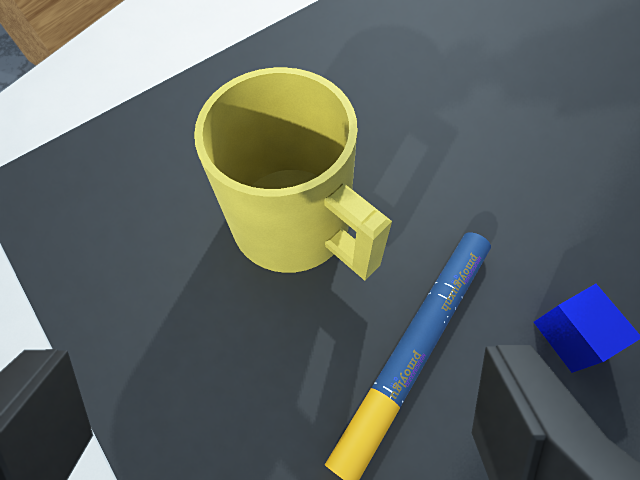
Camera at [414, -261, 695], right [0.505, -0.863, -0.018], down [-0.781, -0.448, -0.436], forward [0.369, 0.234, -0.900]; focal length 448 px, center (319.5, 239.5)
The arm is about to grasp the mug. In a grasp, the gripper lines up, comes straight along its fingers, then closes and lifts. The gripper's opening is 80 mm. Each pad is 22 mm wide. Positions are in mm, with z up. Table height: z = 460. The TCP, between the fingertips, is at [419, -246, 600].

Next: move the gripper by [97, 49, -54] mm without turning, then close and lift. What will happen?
A finger hits the mug on the way in.

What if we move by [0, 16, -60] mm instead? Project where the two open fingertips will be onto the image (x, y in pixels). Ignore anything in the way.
[136, 391] and [377, 389]

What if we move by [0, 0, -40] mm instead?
[152, 411] and [435, 409]

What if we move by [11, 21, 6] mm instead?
[31, 292] and [411, 287]
